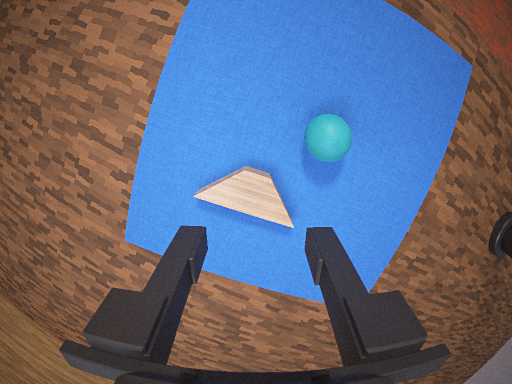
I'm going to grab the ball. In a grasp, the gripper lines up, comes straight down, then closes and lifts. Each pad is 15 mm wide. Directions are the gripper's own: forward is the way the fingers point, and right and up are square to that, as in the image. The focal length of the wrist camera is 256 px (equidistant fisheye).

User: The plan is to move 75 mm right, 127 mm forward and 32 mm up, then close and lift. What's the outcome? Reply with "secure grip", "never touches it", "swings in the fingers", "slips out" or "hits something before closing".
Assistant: secure grip

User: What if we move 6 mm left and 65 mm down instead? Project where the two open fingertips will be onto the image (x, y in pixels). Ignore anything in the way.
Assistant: [206, 316] and [286, 318]

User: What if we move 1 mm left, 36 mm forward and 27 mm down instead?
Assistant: [217, 245] and [293, 246]
